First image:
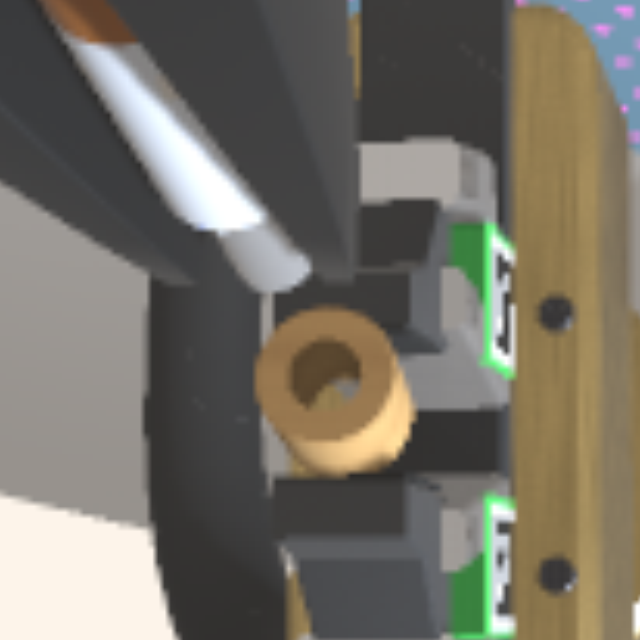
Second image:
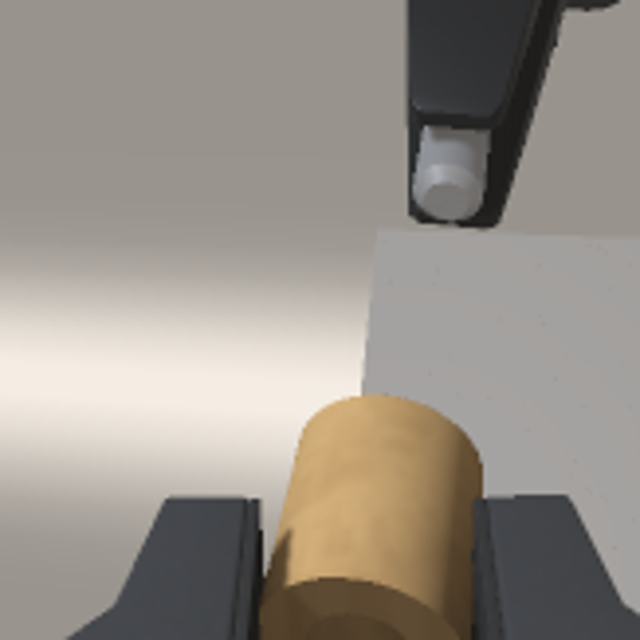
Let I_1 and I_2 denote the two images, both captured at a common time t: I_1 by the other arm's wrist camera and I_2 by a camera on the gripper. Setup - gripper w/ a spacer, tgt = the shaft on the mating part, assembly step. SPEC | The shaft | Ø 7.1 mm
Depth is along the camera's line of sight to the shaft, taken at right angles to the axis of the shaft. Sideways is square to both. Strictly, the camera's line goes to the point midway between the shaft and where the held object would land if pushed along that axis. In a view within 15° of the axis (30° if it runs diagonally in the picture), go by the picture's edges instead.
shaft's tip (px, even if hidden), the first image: (277, 257)
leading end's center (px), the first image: (324, 375)
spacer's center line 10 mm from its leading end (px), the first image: (339, 402)
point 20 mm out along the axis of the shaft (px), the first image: (316, 330)
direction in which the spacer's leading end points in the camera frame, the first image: [0.01, -0.22, -0.97]
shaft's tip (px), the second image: (446, 201)
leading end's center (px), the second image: (390, 460)
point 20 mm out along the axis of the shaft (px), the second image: (424, 357)
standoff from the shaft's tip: 30 mm
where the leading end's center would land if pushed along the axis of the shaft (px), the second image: (431, 205)
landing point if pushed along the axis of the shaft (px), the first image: (268, 274)
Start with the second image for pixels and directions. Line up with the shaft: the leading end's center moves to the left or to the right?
right
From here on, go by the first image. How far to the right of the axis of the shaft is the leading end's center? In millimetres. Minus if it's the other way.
-1
